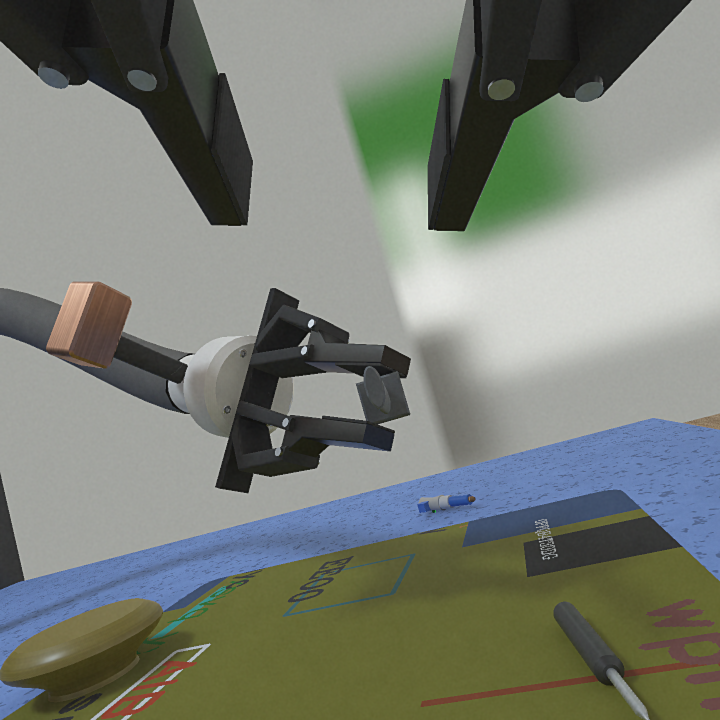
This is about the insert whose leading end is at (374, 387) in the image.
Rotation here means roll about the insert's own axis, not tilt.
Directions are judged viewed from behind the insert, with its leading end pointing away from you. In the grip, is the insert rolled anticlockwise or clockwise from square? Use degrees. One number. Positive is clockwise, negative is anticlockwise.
28
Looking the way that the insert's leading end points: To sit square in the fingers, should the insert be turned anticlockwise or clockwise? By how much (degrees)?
Anticlockwise, 28°
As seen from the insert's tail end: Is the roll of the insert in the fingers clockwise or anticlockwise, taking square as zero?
Clockwise
